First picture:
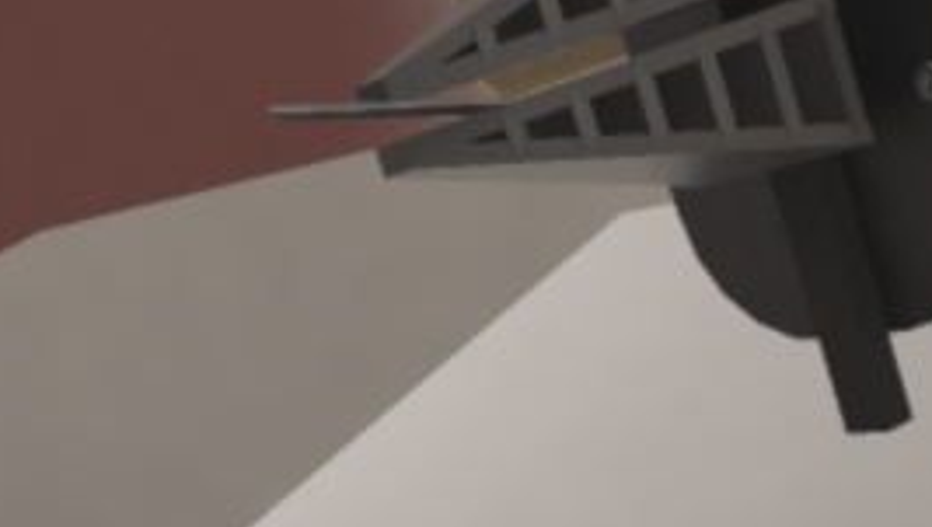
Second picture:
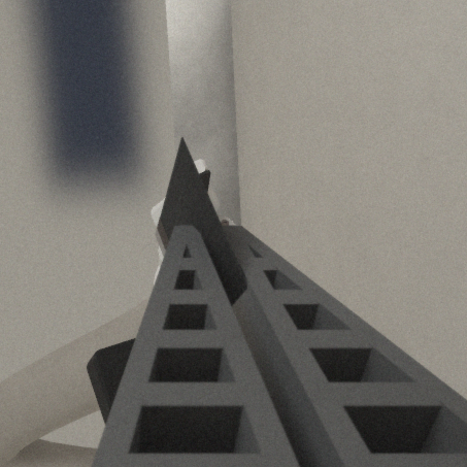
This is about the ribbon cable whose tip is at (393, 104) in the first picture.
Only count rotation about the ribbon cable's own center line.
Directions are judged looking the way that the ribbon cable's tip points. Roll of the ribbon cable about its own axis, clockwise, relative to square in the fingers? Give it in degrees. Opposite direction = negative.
-17
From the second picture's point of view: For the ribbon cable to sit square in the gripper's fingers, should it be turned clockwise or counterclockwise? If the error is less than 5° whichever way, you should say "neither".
Clockwise
